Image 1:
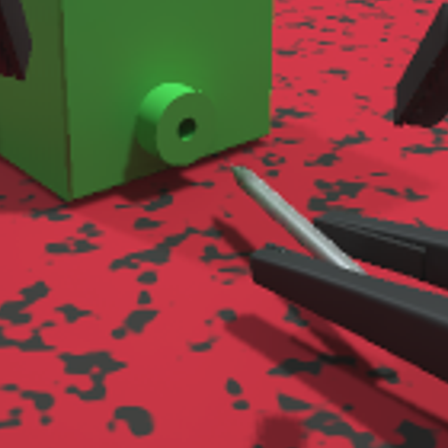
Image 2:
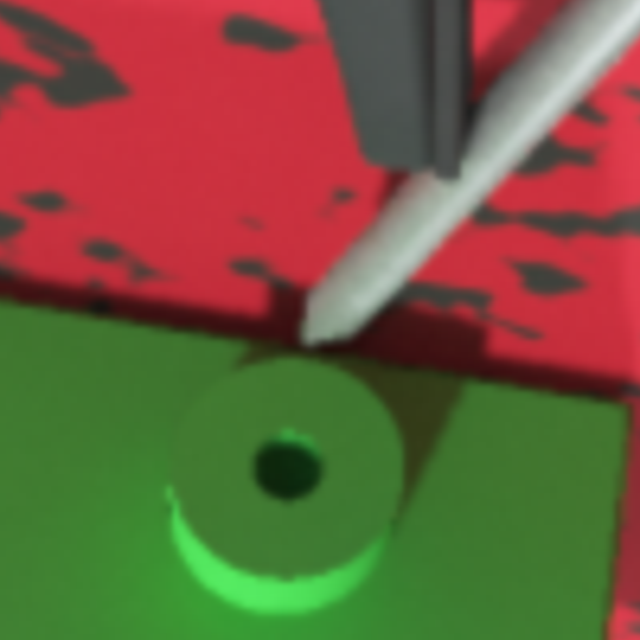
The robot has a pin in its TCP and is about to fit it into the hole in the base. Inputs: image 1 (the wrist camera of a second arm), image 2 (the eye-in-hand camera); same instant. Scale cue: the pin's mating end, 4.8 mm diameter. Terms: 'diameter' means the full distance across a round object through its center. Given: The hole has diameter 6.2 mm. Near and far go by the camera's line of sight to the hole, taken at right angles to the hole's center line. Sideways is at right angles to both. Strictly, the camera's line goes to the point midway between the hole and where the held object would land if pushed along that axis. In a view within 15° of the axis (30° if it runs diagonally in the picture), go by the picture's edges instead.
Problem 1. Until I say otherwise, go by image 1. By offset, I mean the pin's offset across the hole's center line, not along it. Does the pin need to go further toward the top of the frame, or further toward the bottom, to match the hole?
Further toward the top
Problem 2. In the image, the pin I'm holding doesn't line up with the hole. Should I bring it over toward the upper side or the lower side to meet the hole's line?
upper
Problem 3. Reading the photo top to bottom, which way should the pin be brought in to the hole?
Toward the top
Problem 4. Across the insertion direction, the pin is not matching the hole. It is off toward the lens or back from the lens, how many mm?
Back from the lens, 2.4 mm.
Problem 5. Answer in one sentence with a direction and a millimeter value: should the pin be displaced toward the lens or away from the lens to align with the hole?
It should be displaced 2.4 mm toward the lens.
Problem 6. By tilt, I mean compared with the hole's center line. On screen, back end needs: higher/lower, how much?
Higher, 9.3°
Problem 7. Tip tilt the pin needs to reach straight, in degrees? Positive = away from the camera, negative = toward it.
-13.2°
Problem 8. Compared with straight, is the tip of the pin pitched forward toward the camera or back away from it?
The tip is pitched back away from the camera.
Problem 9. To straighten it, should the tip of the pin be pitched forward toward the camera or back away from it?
The tip should be pitched forward toward the camera.
